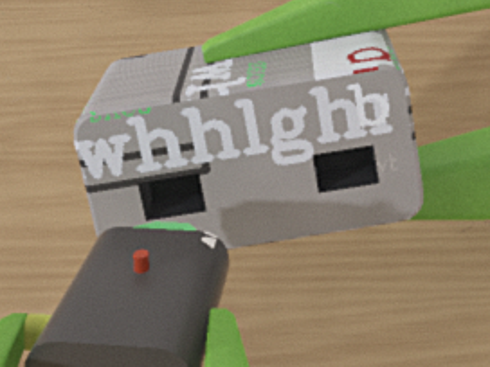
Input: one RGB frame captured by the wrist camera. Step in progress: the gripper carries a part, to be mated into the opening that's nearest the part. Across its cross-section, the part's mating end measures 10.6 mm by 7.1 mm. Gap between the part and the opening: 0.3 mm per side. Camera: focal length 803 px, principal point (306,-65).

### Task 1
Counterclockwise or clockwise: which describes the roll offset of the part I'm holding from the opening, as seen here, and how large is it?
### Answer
Clockwise, 10°.
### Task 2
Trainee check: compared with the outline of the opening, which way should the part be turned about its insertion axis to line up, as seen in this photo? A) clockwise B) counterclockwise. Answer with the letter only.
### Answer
B
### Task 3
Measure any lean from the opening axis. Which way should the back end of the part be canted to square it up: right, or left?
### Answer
It should be canted right.
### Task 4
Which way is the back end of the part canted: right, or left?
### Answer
It's canted left.
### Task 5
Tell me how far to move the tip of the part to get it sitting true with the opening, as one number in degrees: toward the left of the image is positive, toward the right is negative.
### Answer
6°
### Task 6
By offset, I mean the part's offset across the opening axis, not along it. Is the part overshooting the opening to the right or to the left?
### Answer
right
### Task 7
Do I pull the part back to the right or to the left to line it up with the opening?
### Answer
left
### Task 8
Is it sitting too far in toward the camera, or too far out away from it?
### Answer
Too far out away from it
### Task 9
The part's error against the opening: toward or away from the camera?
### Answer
Away
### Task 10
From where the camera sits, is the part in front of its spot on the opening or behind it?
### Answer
behind
